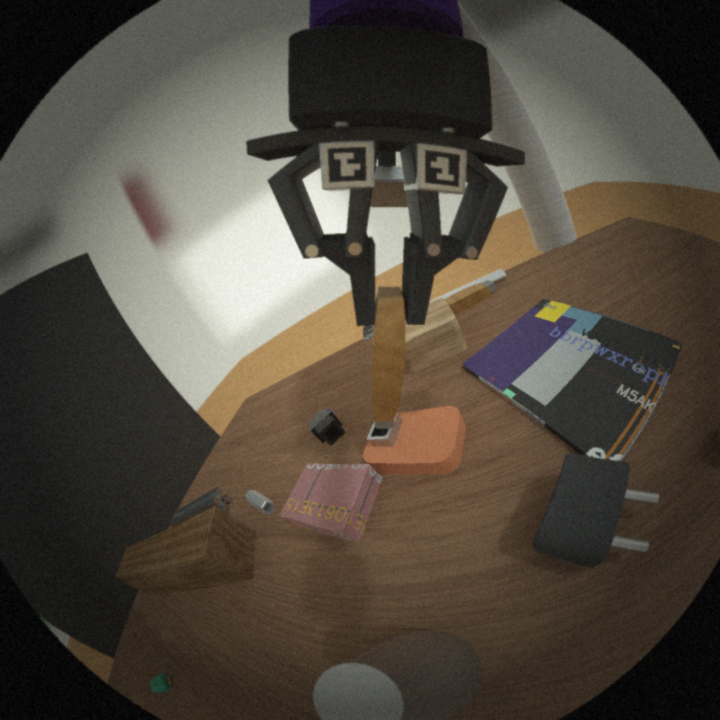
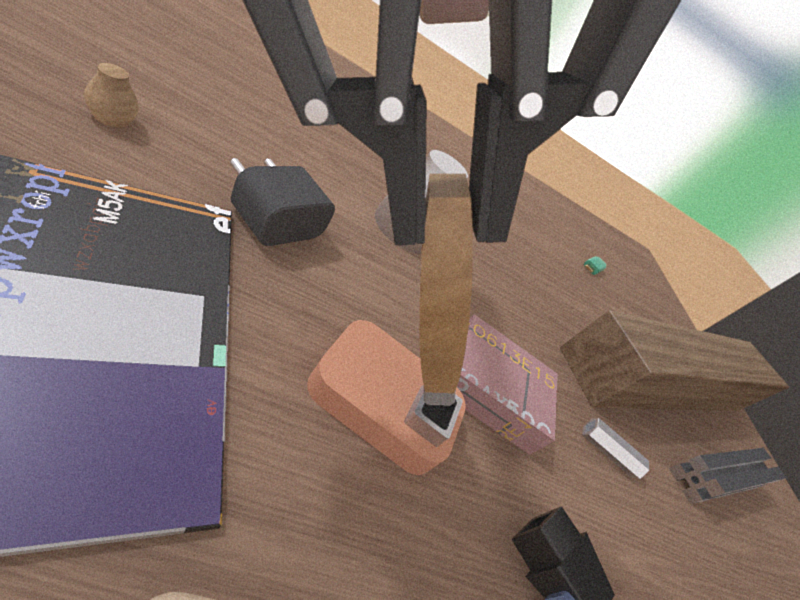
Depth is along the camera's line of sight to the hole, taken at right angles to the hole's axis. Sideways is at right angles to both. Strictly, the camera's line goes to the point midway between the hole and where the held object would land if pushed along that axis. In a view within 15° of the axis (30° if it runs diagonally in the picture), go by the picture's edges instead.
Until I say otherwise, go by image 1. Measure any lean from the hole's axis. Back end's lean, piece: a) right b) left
a

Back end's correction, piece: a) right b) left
b

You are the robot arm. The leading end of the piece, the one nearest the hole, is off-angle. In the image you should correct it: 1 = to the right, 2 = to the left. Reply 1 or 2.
1

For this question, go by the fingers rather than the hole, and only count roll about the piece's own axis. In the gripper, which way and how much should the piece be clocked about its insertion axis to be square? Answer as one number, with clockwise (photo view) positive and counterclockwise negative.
-5°

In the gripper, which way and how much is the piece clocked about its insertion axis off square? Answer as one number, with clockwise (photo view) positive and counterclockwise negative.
5°

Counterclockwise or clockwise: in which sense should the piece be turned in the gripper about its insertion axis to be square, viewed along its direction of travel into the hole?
Counterclockwise

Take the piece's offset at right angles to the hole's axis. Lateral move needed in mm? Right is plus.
-3.2 mm

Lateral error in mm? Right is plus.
3.2 mm

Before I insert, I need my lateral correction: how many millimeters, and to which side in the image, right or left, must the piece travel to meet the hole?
3.2 mm, left

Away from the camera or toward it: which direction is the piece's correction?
Away from the camera.

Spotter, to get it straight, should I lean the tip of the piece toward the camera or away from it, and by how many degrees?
Toward the camera, 20°

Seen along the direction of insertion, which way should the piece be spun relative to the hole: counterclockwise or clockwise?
It should be spun clockwise.

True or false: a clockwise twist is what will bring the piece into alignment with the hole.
True
